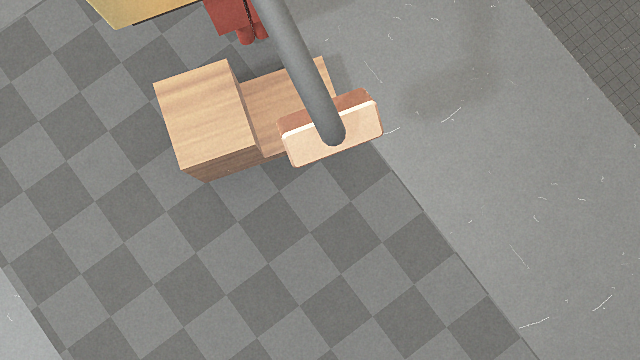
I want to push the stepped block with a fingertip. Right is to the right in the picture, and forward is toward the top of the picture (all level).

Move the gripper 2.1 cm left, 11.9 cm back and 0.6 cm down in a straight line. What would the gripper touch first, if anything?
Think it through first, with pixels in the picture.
Path of the gripper's tip: [254, 35] to [225, 196]
Height above the table: 0.8 cm to 0.2 cm
After 2.8 cm, a finger hits the stepped block at [204, 66].
Answer: The stepped block
